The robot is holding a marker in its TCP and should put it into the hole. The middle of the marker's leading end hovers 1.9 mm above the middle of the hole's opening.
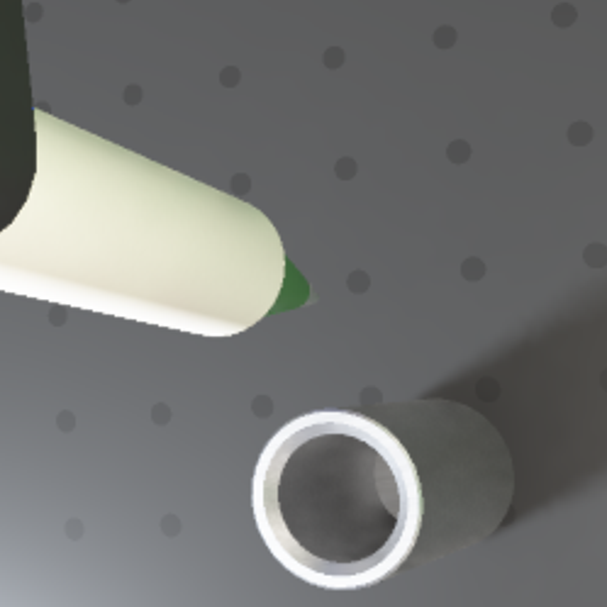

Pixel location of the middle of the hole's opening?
(333,498)

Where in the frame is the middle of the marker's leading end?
(313,297)

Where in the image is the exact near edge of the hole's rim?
(395,496)

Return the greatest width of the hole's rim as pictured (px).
132 px

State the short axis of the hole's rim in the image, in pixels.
120 px

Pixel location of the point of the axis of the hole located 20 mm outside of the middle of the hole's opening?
(272,513)

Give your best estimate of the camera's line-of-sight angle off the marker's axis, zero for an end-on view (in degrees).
18°

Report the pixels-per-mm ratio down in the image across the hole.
8.4

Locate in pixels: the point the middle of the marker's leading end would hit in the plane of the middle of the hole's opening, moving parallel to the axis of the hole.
(318,298)

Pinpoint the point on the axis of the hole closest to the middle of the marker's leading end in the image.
(328,500)

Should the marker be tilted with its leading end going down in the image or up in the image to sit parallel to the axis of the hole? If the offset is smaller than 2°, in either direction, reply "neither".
Up

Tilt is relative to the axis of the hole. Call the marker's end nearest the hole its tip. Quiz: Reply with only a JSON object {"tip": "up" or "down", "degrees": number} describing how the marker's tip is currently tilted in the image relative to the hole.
{"tip": "down", "degrees": 4}

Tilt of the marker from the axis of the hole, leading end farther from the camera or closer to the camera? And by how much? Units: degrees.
Farther, 3°
